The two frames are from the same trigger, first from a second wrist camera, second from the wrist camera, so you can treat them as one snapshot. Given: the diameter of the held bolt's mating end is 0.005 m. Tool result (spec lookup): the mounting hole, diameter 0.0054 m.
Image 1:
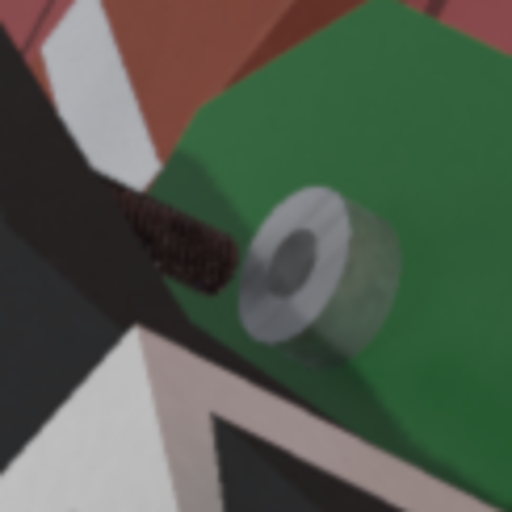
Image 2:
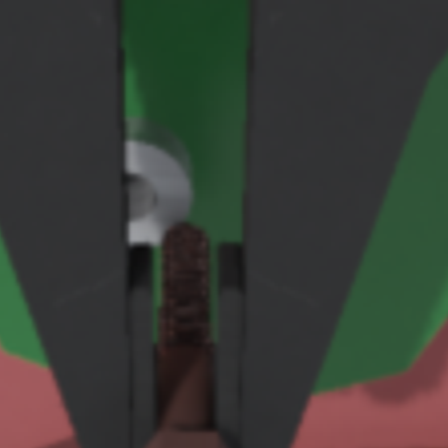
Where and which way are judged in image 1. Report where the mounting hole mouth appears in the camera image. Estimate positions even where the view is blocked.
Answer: (292, 263)

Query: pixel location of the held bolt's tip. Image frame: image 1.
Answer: (219, 266)

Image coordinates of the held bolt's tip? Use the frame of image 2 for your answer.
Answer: (185, 243)

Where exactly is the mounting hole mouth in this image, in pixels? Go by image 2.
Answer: (128, 197)

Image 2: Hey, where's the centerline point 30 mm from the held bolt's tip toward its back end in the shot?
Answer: (185, 439)

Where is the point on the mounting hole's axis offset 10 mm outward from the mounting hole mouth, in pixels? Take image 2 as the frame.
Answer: (126, 258)

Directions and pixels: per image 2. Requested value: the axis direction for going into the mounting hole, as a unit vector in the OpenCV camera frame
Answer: [0.00, -0.73, 0.69]

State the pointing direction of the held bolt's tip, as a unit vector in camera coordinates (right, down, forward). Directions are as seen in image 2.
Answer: [0.00, -0.70, 0.72]

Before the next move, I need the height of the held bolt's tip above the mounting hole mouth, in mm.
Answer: 1.3 mm

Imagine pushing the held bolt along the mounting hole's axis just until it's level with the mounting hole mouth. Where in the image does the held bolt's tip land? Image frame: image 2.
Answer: (185, 235)

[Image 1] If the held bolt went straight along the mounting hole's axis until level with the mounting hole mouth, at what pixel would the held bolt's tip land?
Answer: (233, 274)

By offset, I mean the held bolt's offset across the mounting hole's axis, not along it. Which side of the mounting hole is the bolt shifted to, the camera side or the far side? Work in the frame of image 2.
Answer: The far side, 4.1 mm.

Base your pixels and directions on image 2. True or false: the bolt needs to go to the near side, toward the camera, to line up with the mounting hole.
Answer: True

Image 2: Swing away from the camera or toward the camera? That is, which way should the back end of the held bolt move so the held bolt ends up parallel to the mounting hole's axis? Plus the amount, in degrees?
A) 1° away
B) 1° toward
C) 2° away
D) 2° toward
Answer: C

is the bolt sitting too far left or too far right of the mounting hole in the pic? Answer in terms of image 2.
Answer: too far right

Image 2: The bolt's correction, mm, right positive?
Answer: -5.5 mm
